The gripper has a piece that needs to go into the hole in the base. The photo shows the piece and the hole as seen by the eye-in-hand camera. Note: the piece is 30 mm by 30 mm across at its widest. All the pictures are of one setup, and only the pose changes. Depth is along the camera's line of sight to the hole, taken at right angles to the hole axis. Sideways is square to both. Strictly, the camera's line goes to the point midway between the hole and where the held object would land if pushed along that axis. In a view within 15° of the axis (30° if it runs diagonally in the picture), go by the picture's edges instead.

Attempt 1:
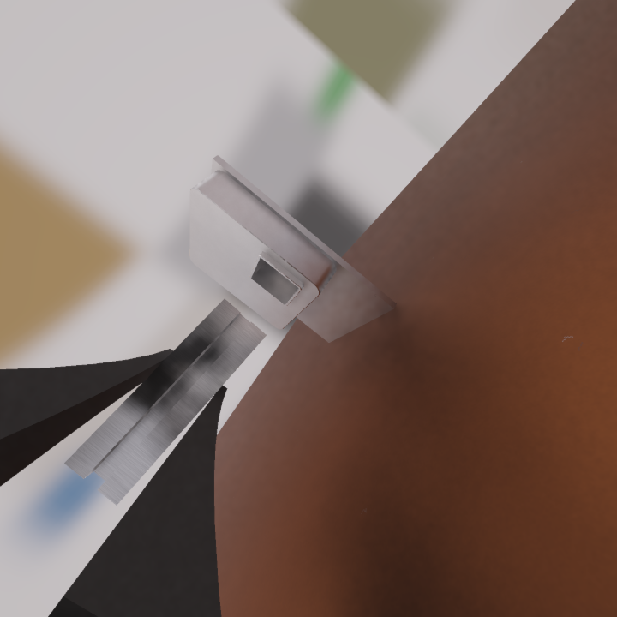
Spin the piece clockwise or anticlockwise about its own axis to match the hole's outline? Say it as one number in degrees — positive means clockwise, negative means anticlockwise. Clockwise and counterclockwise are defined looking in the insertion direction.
1

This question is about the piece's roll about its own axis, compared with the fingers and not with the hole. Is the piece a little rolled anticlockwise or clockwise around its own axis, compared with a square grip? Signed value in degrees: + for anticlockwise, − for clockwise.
1

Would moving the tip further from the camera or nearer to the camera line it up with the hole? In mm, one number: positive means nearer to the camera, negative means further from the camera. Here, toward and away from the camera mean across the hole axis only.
-5.7

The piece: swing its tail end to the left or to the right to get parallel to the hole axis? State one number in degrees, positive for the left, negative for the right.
-2

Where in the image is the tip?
[246, 320]

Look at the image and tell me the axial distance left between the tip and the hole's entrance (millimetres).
34.0 mm

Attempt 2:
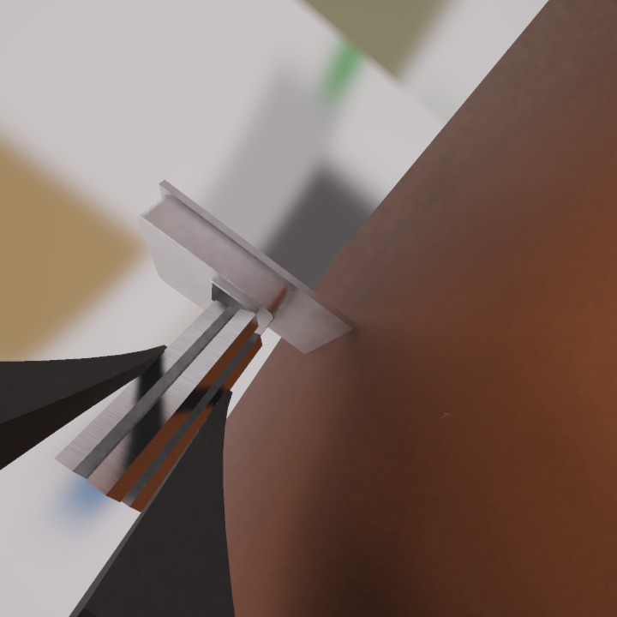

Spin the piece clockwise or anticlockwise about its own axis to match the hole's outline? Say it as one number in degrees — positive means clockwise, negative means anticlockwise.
30

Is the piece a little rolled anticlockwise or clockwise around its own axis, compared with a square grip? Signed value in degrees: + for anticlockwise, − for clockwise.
30

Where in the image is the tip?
[239, 323]

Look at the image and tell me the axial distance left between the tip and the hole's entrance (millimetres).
6.4 mm

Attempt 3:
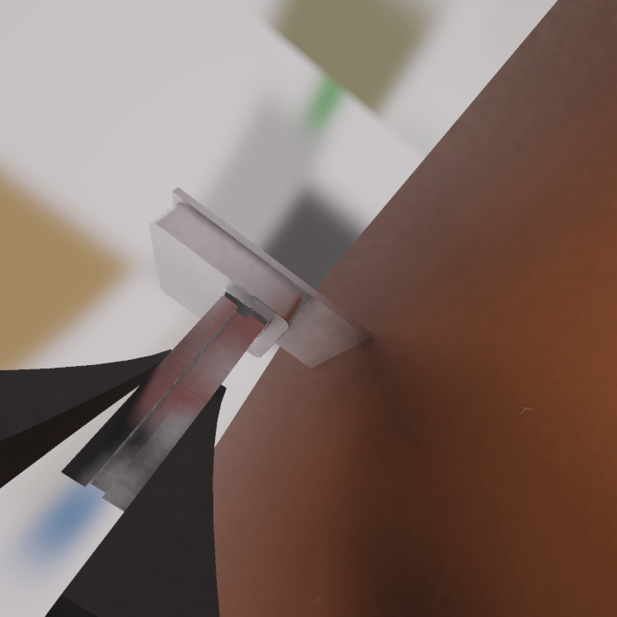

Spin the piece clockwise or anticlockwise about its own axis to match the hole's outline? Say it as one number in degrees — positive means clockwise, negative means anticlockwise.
0

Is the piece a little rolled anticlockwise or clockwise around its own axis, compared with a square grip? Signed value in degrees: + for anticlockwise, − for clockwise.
0

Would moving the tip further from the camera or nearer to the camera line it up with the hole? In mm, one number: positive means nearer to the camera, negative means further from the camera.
0.0

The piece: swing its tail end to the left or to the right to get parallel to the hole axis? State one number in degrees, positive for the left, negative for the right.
0

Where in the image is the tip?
[240, 319]

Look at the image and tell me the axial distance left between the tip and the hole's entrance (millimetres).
2.8 mm

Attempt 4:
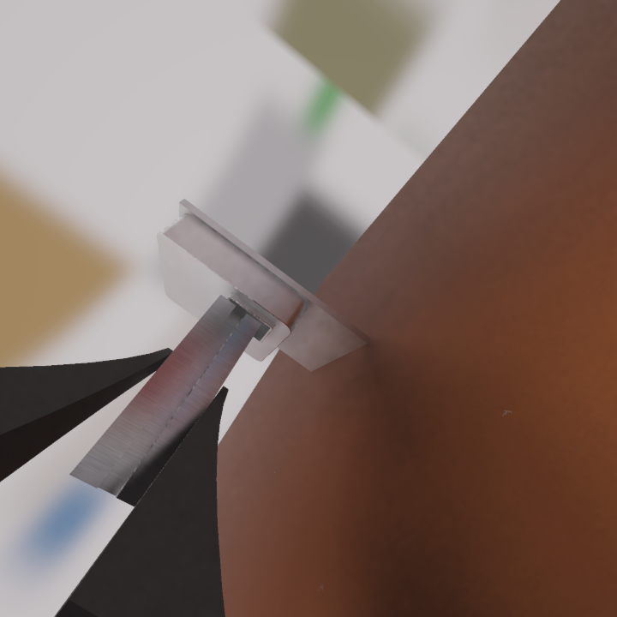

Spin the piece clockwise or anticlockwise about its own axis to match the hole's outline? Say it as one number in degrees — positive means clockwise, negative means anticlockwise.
-7

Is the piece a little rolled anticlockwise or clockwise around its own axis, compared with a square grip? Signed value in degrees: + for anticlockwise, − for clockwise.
-7

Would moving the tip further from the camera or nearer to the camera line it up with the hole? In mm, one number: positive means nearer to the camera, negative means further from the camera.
-0.1

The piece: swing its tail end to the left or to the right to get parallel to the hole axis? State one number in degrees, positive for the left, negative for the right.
3

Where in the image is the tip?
[233, 318]

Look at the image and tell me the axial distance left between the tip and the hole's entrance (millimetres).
4.0 mm

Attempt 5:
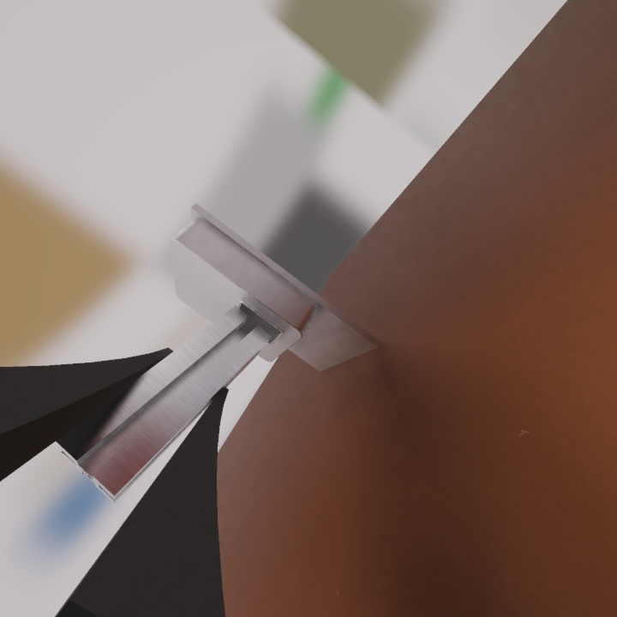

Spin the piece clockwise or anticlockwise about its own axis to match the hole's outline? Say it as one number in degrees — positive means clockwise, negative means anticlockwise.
2

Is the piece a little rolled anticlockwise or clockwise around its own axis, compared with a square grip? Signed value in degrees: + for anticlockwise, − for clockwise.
1

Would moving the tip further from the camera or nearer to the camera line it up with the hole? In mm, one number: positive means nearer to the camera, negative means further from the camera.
3.7

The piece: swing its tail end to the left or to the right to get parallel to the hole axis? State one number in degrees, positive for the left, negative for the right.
-9

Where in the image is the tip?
[245, 332]

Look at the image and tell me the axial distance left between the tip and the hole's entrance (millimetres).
7.6 mm

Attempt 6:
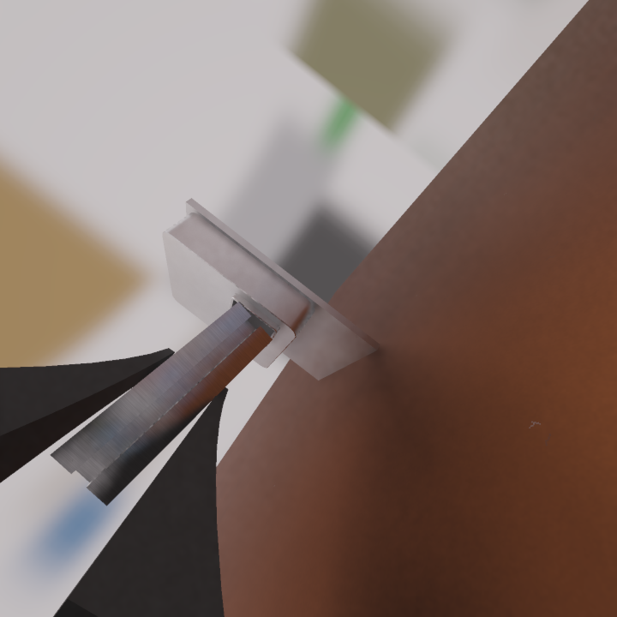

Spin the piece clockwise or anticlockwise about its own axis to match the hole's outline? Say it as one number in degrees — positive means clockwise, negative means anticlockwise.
-11

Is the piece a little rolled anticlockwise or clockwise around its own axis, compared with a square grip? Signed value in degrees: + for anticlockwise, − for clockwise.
-9

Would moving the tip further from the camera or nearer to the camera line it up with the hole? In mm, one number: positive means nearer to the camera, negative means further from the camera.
0.2

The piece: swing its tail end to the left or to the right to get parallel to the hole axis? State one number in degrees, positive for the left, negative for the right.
-6

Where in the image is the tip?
[248, 326]

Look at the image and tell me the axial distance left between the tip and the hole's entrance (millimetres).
1.8 mm

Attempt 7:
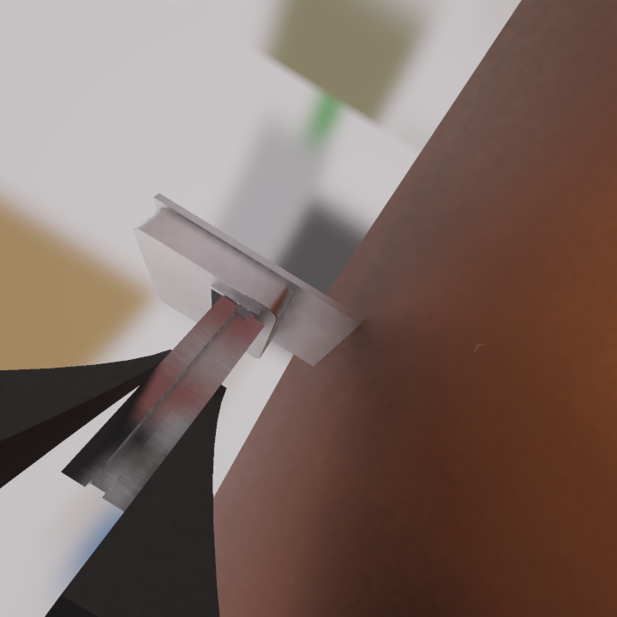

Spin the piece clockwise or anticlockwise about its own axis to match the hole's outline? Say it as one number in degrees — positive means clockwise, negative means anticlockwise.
-6

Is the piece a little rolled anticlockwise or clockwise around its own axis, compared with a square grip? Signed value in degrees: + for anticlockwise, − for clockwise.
0

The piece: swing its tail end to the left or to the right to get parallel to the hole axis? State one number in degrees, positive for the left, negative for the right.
-2

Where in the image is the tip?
[240, 319]

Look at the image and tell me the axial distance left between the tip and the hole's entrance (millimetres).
1.3 mm

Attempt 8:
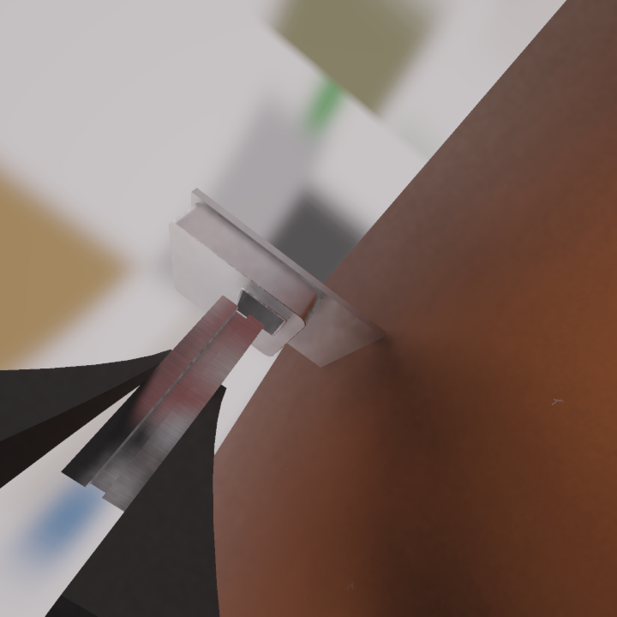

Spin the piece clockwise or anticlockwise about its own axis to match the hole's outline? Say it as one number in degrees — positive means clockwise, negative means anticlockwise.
0

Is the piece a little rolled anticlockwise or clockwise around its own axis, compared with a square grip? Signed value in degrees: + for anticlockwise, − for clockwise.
0

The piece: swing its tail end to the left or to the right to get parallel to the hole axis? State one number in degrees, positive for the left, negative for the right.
0

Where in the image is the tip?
[240, 319]

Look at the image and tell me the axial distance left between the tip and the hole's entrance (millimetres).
9.4 mm
